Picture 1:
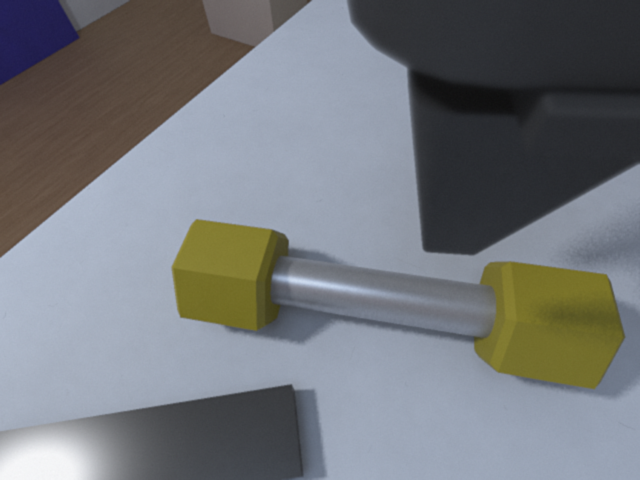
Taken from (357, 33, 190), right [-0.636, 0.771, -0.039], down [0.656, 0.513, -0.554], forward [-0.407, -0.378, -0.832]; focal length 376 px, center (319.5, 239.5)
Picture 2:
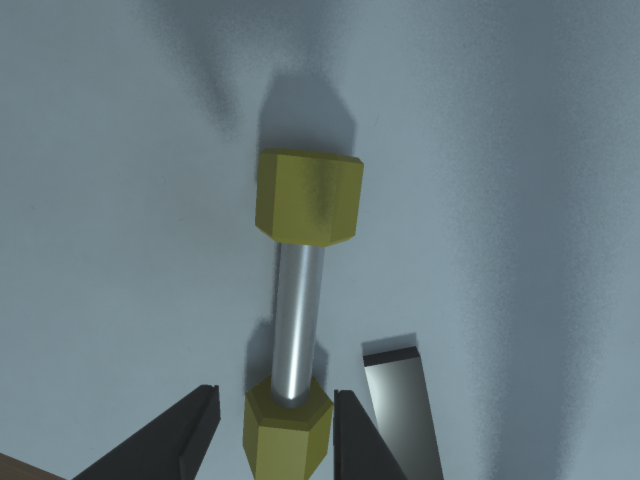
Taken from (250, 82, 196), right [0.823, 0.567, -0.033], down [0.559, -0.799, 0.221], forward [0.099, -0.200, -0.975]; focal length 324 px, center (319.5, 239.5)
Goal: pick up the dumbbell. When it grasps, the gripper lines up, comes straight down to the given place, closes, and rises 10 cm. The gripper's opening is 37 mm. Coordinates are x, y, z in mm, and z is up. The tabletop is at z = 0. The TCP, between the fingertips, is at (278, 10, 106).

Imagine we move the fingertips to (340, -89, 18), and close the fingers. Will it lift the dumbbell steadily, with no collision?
No.

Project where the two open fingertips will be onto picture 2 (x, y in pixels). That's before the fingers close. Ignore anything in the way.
(267, 460) and (322, 463)

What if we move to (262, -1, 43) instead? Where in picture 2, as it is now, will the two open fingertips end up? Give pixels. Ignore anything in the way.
(222, 314) and (293, 316)

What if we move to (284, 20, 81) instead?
(263, 348) and (357, 351)

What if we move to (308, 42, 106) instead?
(352, 379) and (470, 383)

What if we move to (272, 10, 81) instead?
(227, 350) and (320, 353)
